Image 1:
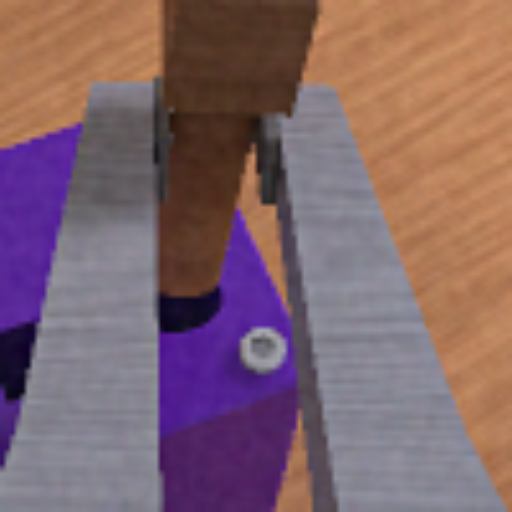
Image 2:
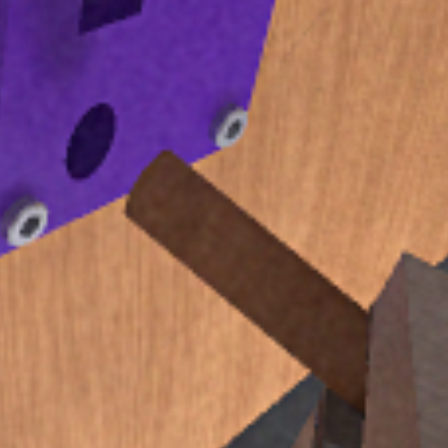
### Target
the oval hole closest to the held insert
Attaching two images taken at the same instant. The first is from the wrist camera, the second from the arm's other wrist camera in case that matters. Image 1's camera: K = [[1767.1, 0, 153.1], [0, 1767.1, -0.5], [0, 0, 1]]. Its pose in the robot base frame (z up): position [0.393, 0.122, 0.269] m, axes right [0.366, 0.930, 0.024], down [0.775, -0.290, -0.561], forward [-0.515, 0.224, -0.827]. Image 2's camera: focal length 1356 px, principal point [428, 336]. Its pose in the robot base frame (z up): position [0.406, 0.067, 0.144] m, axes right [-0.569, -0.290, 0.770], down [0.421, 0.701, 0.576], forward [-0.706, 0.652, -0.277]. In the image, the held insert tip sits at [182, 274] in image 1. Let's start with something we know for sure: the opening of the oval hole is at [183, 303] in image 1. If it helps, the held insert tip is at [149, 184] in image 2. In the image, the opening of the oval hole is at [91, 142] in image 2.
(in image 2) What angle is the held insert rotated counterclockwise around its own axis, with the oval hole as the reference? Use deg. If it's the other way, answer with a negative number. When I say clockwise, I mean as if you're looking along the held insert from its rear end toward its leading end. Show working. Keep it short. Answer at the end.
Across its leading end, its midline runs from [130, 217] to [167, 149]
Matched to the oval hole, that would run from [140, 213] to [157, 152]
So it's rolled about 22° clockwise
Final answer: -22
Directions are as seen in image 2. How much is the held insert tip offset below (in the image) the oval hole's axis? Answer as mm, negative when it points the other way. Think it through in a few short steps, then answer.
Leading end at [149, 184], oval hole at [91, 142]
Gap along the axis ≈ 9.6 mm
Pushed straight in, it lands at [90, 138]
Its miss has a component of 2.5 px up in the image
Scale that way ≈ 8.62 px/mm
Offset = 2.5 / 8.62 = 0.3 mm
Final answer: -0.3
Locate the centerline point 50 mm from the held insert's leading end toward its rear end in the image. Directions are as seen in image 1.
[228, 43]
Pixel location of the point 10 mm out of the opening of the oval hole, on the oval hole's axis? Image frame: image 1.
[186, 270]
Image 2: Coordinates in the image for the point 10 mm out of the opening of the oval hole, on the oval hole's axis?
[152, 189]
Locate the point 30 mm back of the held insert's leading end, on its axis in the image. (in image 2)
[344, 346]
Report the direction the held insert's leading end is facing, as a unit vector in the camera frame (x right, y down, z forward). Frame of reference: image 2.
[-0.76, -0.61, 0.21]
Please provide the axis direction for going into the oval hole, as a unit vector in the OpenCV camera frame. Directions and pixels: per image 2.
[-0.77, -0.58, 0.28]
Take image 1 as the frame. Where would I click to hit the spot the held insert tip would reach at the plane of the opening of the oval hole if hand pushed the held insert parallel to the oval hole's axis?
[179, 307]
